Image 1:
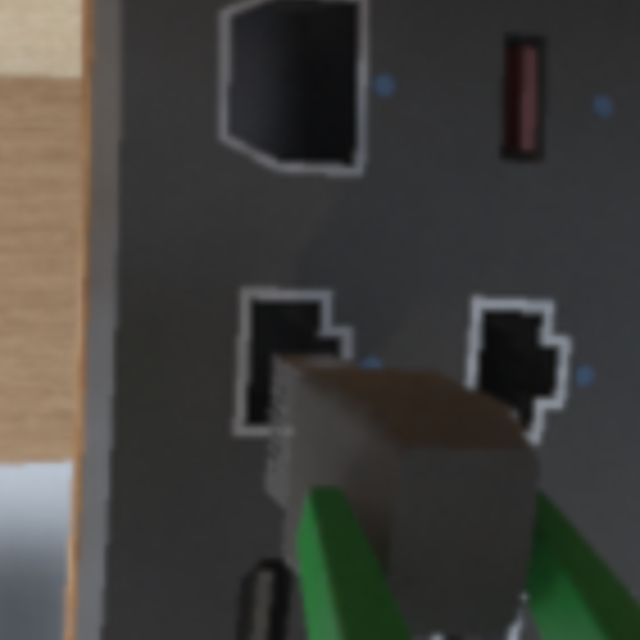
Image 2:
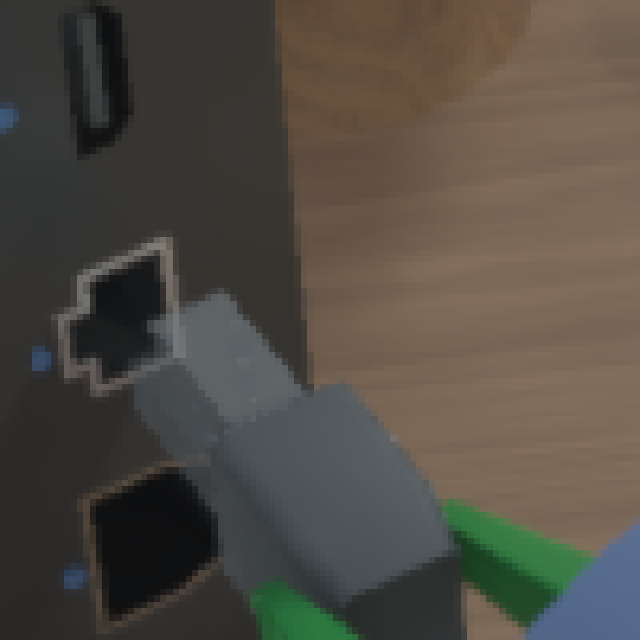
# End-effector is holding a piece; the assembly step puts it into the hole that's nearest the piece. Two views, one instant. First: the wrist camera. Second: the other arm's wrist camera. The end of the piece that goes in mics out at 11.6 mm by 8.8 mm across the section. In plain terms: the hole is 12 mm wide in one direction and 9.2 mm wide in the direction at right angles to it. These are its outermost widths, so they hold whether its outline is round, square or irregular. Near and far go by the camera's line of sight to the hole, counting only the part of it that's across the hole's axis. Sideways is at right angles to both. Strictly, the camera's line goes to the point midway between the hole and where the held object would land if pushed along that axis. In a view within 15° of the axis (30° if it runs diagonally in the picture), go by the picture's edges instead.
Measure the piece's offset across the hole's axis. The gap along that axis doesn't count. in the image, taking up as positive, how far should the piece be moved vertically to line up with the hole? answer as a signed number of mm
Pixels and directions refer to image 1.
+3.4 mm
